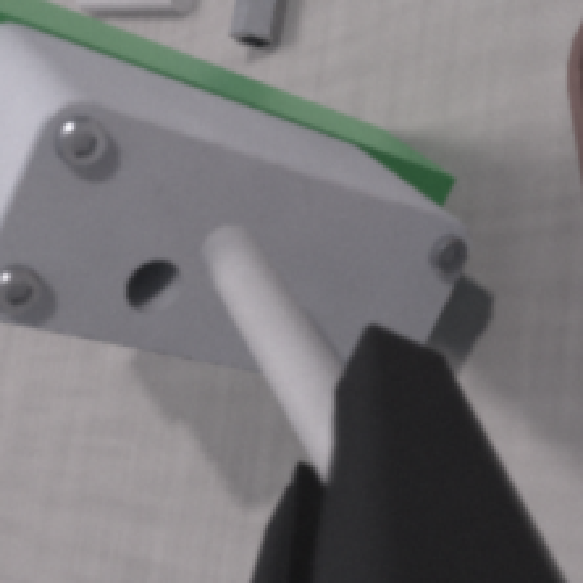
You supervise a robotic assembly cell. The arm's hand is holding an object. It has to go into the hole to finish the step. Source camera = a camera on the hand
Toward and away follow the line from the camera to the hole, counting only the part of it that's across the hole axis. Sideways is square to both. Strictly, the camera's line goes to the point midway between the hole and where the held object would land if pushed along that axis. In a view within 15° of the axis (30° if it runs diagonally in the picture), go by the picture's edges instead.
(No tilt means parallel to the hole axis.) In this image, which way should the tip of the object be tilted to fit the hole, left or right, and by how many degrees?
Left, 7 degrees
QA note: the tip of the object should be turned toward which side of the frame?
Left
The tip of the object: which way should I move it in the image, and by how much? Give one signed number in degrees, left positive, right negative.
7°
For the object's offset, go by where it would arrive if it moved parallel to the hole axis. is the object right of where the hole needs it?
yes
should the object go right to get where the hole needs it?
no
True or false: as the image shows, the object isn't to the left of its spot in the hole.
True
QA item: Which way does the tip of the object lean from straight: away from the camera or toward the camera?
The tip leans 4° away from the camera.
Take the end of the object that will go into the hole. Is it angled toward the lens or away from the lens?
Away from the lens
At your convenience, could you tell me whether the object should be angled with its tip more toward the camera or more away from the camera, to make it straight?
Toward
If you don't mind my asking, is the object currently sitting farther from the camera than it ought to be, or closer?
closer
